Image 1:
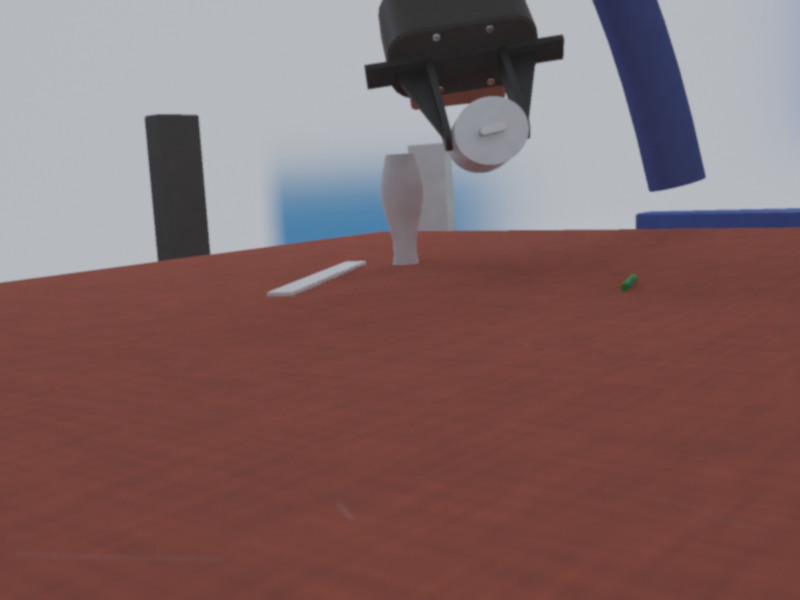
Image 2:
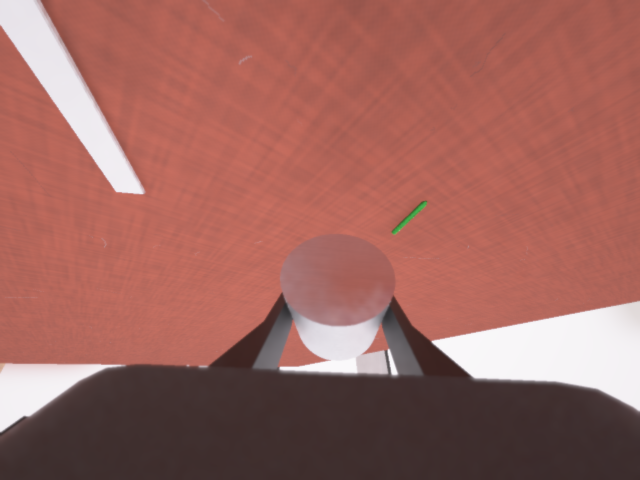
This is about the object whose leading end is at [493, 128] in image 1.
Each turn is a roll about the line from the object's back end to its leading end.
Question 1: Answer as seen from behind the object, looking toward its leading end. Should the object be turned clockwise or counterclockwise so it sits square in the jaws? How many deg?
counterclockwise, 4°
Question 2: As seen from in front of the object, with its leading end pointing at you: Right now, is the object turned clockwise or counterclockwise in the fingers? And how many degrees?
counterclockwise, 4°
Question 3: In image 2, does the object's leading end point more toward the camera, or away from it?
away
